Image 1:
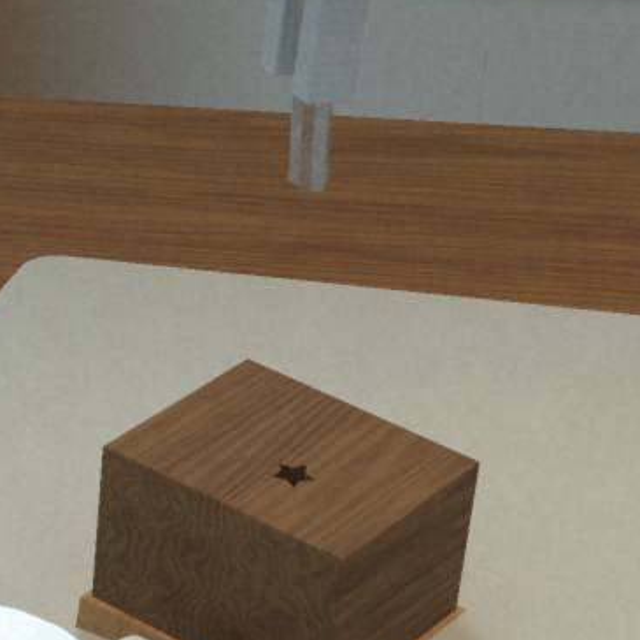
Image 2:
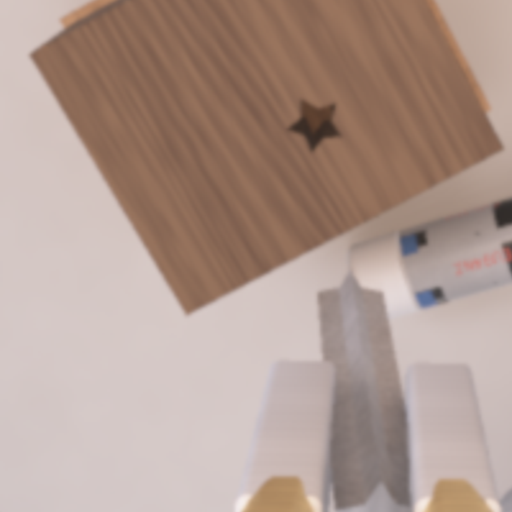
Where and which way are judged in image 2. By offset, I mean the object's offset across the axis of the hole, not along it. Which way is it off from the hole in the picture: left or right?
Right

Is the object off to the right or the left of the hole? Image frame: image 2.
It's off to the right.

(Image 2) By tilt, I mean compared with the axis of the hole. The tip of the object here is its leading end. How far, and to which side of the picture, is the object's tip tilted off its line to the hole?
2° to the left

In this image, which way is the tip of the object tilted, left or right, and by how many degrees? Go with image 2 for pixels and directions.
Left, 2 degrees

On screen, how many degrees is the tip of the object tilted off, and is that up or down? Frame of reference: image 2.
5°, up

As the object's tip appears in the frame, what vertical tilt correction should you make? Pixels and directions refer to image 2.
Tip tilted down

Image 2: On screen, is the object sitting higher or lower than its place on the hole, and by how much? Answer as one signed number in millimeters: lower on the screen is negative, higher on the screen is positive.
-7.7 mm

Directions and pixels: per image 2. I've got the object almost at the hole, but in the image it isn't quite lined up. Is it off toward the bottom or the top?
bottom

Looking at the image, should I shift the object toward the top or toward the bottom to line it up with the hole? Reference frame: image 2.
Shift it toward the top of the image.
